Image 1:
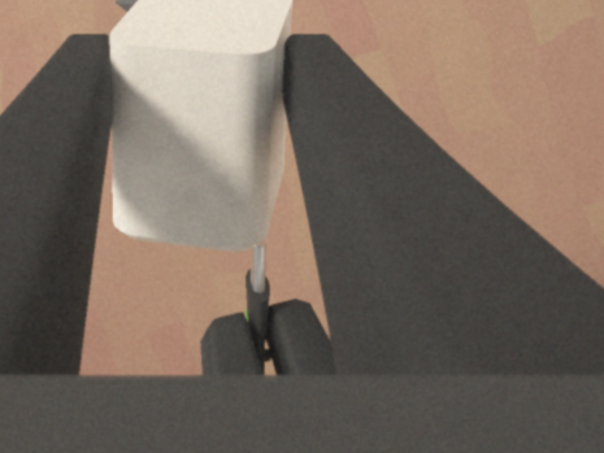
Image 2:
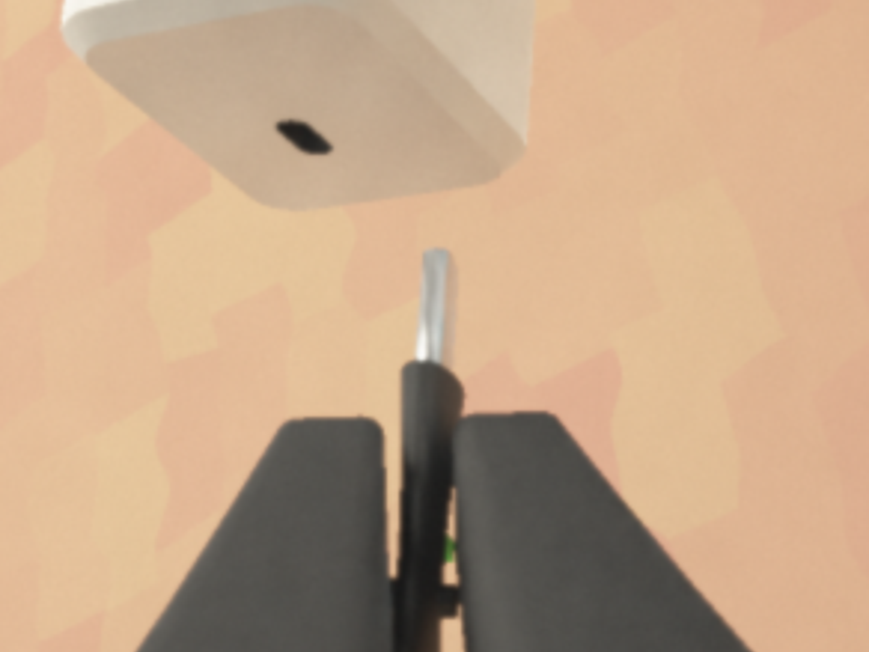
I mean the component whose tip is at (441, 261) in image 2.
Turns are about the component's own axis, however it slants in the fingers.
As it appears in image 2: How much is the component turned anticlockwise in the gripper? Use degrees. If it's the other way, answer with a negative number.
10
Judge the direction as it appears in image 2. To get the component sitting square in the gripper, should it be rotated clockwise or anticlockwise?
Clockwise
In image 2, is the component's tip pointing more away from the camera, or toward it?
Away
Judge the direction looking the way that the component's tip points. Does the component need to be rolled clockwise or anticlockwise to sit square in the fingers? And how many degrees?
Clockwise, 10°
